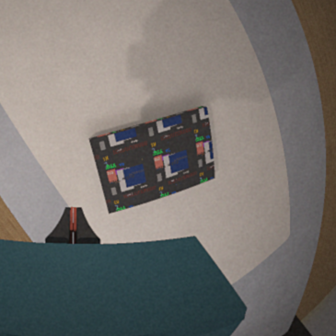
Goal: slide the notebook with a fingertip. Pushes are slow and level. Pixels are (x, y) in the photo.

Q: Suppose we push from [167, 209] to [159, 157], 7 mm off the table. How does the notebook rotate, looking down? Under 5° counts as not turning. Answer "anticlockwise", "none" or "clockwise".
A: none
